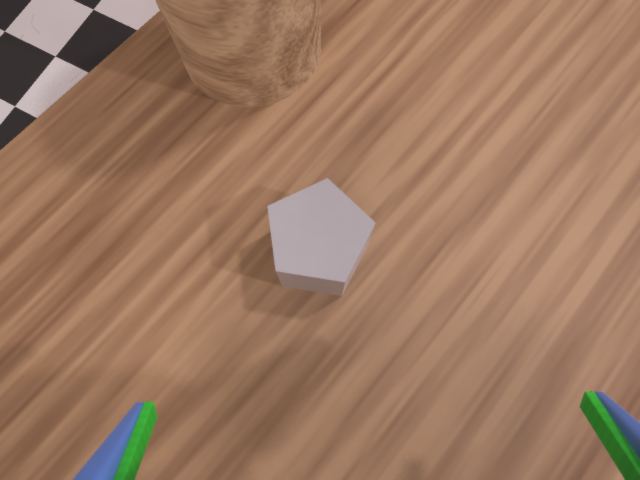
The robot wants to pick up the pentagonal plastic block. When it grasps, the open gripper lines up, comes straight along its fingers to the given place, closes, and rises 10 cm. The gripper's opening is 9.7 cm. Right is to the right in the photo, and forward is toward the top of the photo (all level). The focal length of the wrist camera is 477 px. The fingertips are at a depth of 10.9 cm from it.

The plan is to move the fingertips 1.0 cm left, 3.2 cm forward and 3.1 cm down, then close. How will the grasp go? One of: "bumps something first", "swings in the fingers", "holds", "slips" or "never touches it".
never touches it

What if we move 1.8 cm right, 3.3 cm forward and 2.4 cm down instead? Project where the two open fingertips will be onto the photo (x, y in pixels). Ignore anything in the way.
(256, 286) and (584, 278)
